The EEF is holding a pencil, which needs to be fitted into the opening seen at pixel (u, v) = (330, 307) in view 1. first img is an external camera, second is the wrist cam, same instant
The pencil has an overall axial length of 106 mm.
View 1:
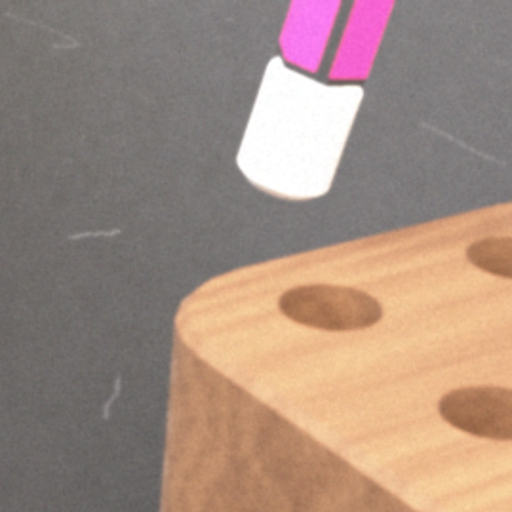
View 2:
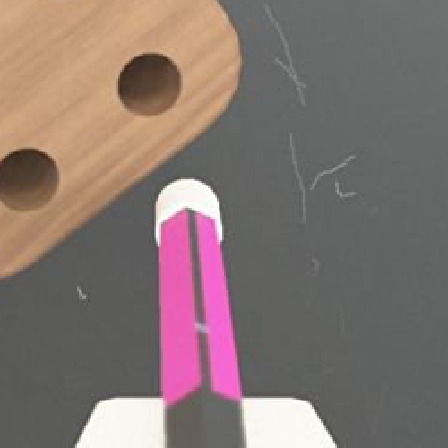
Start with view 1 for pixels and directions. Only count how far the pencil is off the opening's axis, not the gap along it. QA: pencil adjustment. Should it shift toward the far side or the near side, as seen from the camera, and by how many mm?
Near side, 15.1 mm
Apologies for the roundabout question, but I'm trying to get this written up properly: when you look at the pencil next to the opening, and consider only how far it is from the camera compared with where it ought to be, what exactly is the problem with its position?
It's too far from the camera
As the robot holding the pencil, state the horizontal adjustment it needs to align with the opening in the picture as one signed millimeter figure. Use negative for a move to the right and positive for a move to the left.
-5.2 mm
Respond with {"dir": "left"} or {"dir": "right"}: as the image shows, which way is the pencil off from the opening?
{"dir": "left"}
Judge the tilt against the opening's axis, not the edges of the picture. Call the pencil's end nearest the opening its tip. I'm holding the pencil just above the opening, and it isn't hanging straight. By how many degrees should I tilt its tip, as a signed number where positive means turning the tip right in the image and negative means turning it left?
13°
